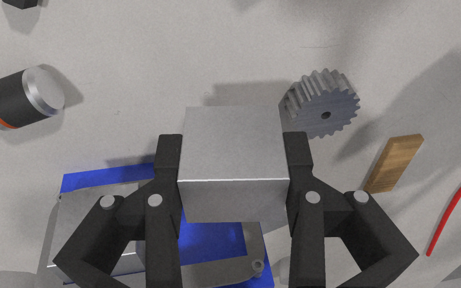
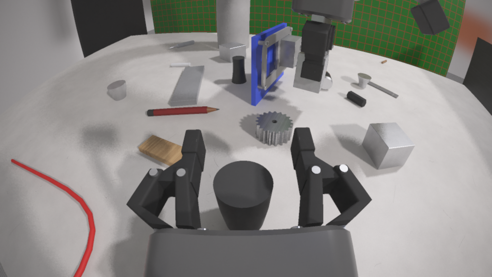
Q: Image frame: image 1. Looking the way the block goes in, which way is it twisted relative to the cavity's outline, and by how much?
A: Clockwise, 8°
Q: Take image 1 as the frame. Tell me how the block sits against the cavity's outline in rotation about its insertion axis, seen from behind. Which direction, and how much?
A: Clockwise, 8 degrees
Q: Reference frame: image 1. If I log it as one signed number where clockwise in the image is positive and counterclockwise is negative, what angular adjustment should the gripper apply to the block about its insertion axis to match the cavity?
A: -8°
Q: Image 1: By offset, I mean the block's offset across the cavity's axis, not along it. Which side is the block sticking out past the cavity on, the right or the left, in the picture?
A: right
